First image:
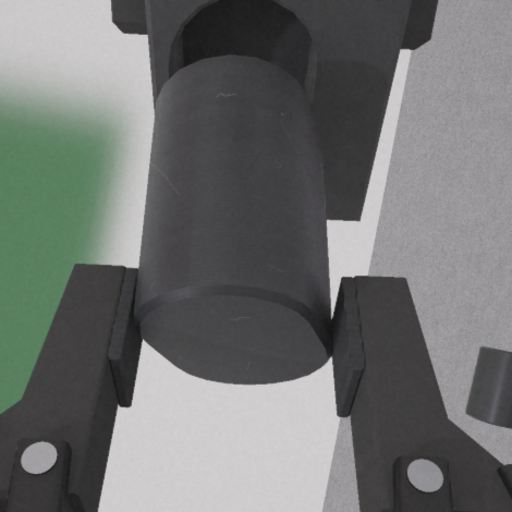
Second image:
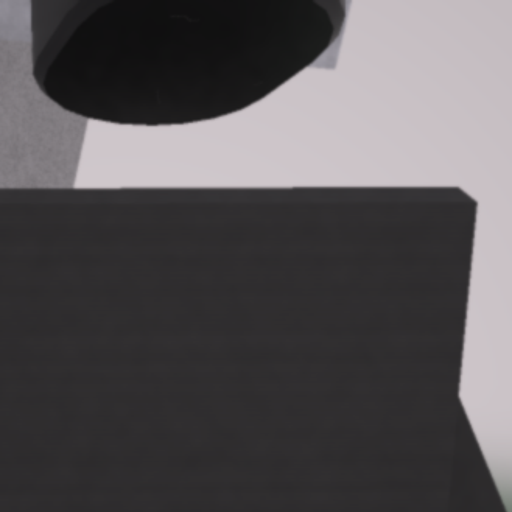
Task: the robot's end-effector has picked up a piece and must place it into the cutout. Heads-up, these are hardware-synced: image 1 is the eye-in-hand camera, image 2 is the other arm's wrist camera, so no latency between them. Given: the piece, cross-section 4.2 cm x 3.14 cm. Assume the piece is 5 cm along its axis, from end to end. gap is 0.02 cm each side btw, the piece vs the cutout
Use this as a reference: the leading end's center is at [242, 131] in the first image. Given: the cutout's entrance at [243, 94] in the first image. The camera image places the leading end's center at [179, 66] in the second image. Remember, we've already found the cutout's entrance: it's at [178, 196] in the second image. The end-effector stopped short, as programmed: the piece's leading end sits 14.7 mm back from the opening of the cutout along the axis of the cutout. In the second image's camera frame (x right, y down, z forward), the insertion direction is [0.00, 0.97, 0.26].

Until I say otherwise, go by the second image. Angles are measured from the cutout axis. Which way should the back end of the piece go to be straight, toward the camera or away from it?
Toward the camera, by 14°.
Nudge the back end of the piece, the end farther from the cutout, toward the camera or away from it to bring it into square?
Toward the camera
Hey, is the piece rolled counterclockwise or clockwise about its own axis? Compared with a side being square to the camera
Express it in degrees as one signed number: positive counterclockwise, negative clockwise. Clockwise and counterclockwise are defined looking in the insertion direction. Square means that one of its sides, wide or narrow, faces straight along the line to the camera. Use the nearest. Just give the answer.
26
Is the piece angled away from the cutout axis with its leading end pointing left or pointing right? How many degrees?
Right, 2°
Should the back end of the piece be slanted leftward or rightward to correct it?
It should be slanted rightward.
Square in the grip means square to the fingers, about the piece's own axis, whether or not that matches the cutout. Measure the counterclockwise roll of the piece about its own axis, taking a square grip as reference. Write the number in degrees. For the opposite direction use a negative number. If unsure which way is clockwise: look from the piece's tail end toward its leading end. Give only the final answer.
21
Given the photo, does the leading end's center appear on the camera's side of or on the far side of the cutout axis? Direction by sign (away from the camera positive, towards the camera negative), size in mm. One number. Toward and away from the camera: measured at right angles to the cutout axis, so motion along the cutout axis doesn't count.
0.0
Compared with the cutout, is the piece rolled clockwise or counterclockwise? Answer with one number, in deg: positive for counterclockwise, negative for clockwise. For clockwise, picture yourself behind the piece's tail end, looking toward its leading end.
22
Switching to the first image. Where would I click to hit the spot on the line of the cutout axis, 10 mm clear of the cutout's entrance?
[242, 119]
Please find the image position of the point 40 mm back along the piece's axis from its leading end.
[238, 298]
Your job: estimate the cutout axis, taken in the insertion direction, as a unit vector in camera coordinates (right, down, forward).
[0.04, -0.76, 0.65]
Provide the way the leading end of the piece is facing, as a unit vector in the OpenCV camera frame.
[0.02, -0.90, 0.44]
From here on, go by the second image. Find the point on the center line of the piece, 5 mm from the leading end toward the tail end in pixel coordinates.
[178, 23]
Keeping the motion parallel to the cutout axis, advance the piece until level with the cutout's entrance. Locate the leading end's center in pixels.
[178, 196]
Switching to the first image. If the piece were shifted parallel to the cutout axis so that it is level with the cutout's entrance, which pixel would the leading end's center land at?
[243, 94]
